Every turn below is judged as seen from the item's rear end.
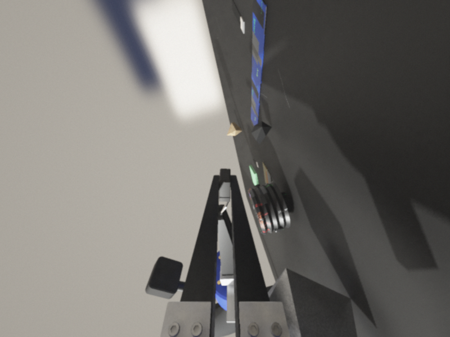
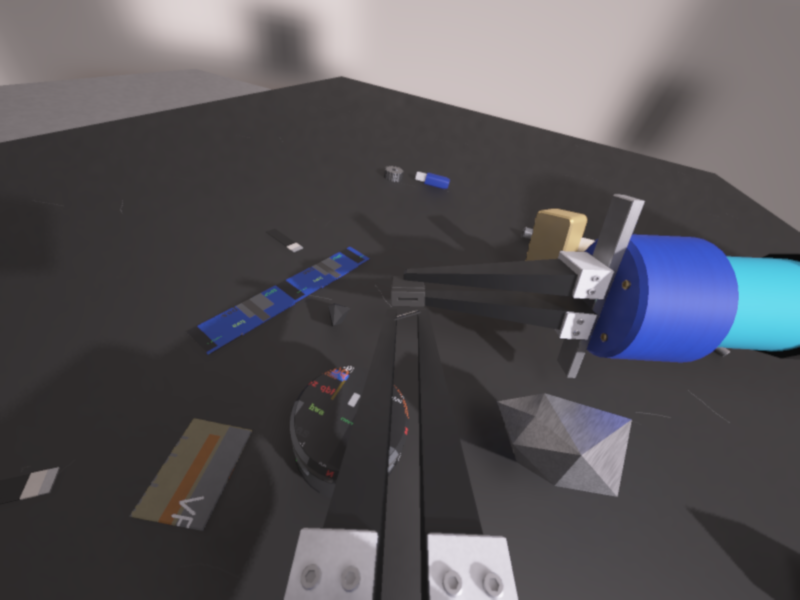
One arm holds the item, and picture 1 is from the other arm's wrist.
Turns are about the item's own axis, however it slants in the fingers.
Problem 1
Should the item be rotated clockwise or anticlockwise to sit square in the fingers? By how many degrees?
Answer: clockwise, 18°
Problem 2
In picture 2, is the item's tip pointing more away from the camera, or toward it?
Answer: away
